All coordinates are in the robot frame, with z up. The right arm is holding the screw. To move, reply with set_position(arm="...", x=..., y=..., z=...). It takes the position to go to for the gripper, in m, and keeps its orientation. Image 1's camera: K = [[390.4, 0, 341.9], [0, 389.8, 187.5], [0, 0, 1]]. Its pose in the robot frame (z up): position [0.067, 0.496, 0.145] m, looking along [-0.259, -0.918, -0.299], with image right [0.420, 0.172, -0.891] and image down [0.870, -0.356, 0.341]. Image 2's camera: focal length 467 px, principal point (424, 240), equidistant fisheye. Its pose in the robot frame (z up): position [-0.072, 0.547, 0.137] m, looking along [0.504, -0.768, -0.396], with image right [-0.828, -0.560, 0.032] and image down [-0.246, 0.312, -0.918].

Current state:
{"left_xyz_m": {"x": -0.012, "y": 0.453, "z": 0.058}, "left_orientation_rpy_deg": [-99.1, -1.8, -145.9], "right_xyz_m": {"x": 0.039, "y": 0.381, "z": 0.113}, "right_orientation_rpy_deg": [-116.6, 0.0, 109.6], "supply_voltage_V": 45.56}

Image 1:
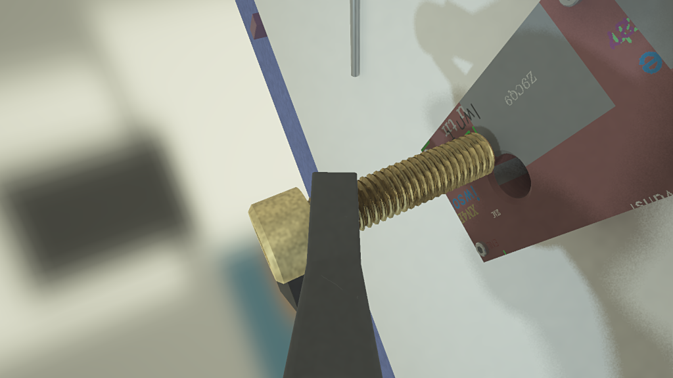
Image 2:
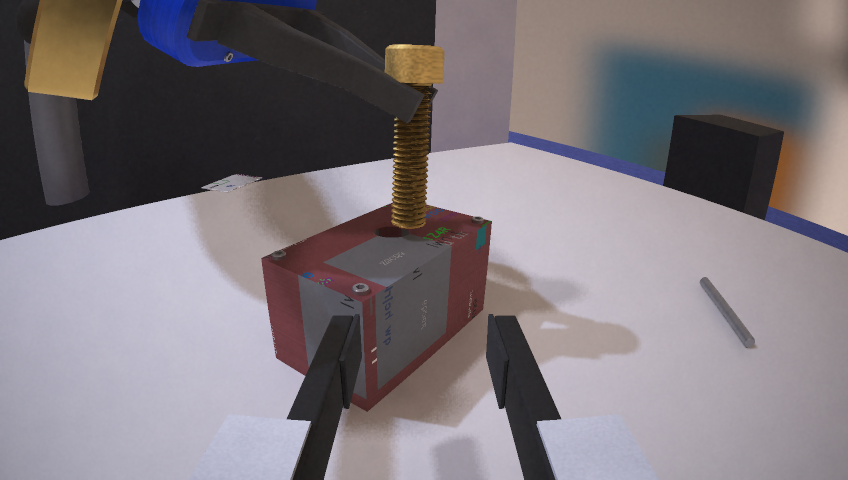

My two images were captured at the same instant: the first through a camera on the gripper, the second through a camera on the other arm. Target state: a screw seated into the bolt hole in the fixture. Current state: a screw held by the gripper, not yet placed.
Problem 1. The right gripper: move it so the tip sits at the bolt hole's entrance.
set_position(arm="right", x=0.050, y=0.379, z=0.107)
